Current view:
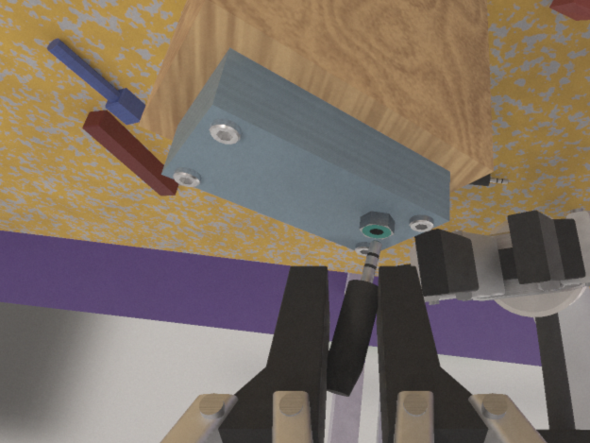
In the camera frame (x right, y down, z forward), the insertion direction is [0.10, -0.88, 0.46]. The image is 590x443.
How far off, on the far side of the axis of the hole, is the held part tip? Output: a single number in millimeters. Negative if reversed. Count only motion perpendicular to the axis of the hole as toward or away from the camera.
3.5

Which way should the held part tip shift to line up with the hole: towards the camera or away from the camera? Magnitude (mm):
3.5 mm towards

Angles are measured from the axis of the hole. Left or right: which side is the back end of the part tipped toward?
Left
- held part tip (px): (376, 242)
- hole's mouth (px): (376, 231)
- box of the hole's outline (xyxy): [369, 228, 383, 234]
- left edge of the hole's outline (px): (369, 231)
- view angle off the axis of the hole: 64°
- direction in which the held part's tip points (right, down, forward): [0.25, -0.87, 0.43]
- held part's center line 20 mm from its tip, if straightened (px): (370, 309)
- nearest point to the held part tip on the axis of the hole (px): (376, 236)
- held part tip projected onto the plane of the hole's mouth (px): (377, 237)
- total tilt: 9°
